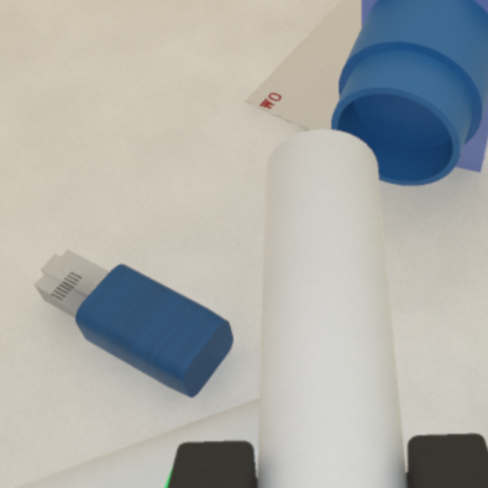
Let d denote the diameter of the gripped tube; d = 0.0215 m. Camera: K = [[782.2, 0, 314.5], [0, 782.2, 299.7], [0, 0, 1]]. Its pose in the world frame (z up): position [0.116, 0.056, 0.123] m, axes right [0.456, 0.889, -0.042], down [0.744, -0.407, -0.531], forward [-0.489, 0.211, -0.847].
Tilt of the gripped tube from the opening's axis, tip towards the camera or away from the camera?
Away
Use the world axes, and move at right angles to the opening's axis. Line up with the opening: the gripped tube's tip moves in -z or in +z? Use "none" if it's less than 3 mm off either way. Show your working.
Move right ≈ 10.8 mm, along [0.70, 0.67, -0.26]
Move away from the camera ≈ 2.9 mm, along [-0.19, -0.18, -0.97]
z: 10.8 × -0.26 + 2.9 × -0.97 = -5.6 mm
Final answer: -z
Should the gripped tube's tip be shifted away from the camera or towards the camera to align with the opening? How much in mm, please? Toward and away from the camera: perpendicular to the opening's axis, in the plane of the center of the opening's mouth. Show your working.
Tip at (321, 172), opening at (394, 139)
Gap along the axis ≈ 17.3 mm
Pushed straight in, it lands at (349, 110)
Its miss has a component of 9.9 px towards the camera
Scale that way ≈ 3.41 px/mm
Offset = 9.9 / 3.41 = 2.9 mm
Final answer: Away, 2.9 mm
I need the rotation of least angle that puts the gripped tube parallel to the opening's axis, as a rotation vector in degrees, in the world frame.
[3, 3, -20]
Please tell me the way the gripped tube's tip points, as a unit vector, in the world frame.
[-0.90, 0.44, -0.07]
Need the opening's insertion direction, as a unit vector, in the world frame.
[-0.69, 0.72, 0.00]
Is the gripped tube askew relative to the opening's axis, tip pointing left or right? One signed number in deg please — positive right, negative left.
-18
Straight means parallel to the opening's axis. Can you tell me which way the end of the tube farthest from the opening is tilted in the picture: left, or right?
Right
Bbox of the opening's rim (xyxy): [338, 94, 452, 181]
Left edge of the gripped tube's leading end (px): (266, 162)
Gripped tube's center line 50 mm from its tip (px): (329, 403)
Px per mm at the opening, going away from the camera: 3.4
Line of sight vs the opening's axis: 48°
